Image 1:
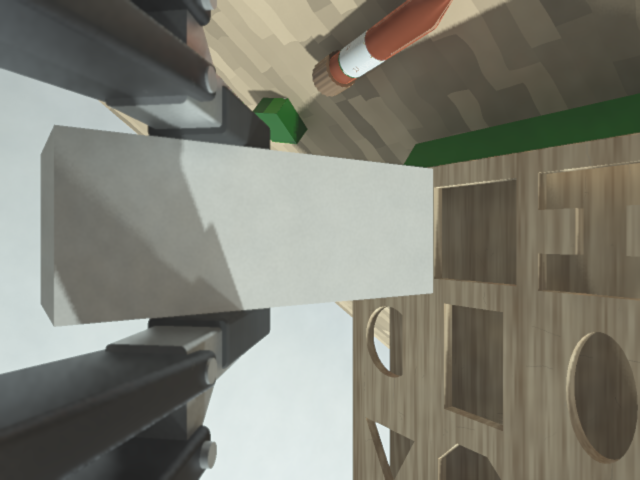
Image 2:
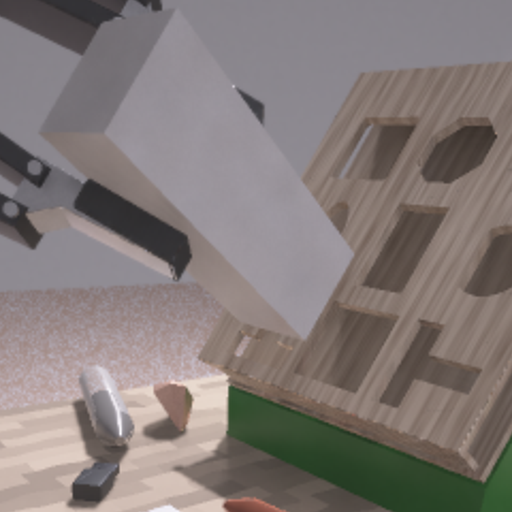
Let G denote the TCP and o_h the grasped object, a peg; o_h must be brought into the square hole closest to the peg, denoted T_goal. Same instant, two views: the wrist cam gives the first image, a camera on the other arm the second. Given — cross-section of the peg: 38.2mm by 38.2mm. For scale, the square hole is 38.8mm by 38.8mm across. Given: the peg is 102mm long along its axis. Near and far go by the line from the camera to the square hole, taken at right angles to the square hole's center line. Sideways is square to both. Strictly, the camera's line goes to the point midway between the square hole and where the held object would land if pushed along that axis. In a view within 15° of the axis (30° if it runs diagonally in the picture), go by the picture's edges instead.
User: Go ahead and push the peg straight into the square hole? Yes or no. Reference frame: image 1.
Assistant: Yes. It's lined up and straight, so guide it straight in.
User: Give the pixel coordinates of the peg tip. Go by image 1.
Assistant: [390, 231]
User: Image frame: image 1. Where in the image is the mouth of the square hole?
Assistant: [471, 232]
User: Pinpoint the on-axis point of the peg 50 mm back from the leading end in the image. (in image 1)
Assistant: [258, 230]
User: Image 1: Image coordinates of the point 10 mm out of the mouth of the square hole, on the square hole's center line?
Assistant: [454, 232]
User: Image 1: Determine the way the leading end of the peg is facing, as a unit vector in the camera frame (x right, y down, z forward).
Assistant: [0.83, 0.00, 0.55]
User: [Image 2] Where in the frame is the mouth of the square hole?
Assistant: [344, 345]
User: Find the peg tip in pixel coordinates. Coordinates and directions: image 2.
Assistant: [294, 289]
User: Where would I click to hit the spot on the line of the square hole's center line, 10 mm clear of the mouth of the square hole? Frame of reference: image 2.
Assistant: [333, 333]
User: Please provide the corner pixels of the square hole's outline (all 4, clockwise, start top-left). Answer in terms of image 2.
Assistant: [334, 301], [400, 315], [355, 393], [293, 372]
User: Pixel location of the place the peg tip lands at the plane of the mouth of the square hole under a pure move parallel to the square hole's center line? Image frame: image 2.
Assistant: [344, 345]
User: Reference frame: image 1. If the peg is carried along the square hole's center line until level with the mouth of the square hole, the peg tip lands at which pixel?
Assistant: [471, 232]
